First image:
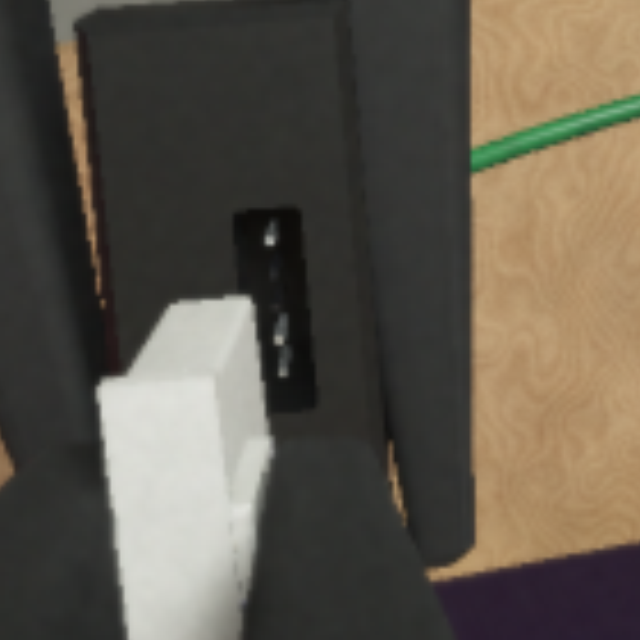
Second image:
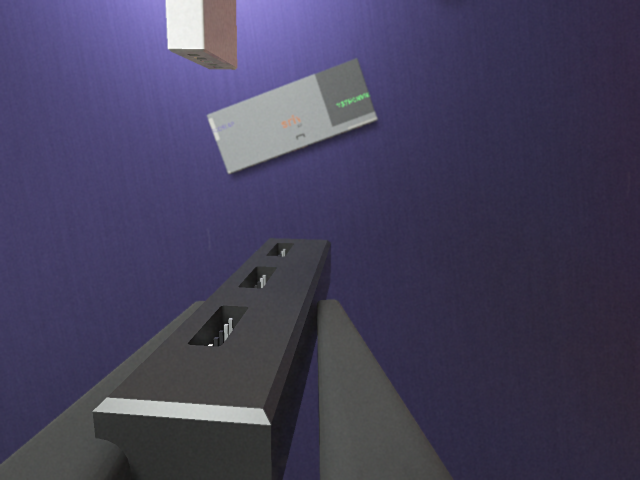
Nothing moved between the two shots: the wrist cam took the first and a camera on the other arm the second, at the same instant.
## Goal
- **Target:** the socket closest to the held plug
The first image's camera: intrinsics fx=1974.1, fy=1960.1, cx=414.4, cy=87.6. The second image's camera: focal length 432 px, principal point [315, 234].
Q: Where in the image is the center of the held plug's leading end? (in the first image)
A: [225, 434]
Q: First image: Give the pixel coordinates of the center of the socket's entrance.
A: [275, 311]
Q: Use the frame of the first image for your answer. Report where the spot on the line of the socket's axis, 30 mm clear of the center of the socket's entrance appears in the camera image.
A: [252, 408]
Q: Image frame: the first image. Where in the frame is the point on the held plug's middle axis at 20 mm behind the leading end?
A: [187, 536]
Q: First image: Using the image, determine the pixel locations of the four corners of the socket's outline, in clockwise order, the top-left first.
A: [231, 211], [300, 205], [318, 410], [250, 415]
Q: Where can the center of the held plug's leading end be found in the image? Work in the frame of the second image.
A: [206, 61]
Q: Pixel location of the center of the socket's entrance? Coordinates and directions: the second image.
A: [221, 323]
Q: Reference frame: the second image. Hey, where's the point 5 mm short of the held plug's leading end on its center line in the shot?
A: [205, 28]
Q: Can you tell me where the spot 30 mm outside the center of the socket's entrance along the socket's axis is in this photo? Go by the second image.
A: [215, 163]
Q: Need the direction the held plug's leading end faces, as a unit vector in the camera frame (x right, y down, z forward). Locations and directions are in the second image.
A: [-0.03, 0.97, 0.23]
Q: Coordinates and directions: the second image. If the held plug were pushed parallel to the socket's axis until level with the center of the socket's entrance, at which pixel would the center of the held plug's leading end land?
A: [217, 330]
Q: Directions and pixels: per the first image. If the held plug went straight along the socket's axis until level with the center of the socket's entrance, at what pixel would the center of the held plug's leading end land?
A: [268, 277]
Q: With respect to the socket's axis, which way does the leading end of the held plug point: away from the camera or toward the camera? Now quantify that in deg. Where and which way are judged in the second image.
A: Away, 2°
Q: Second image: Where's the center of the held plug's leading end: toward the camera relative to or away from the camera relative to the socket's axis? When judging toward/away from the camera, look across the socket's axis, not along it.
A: Toward
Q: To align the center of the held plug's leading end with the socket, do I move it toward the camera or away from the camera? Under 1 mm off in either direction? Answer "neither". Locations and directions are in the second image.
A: Away
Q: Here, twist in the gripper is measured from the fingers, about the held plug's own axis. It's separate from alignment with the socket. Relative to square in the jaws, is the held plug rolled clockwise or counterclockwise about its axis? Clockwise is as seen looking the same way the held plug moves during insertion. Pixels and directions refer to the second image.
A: Counterclockwise
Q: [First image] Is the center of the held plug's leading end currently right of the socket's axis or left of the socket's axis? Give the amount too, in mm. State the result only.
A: Left, 0.6 mm
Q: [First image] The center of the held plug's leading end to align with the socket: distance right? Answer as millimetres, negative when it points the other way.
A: 0.6
